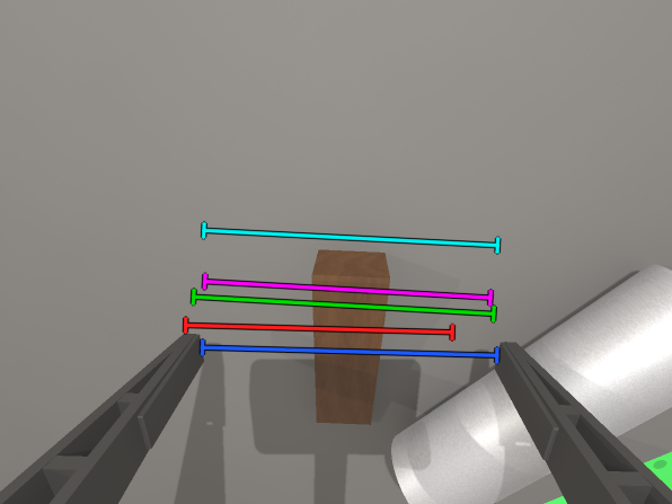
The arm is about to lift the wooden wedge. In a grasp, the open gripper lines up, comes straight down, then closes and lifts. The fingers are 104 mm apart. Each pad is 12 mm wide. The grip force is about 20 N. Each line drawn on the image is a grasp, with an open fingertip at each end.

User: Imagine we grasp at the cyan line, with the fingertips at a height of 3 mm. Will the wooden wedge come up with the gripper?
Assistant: No.
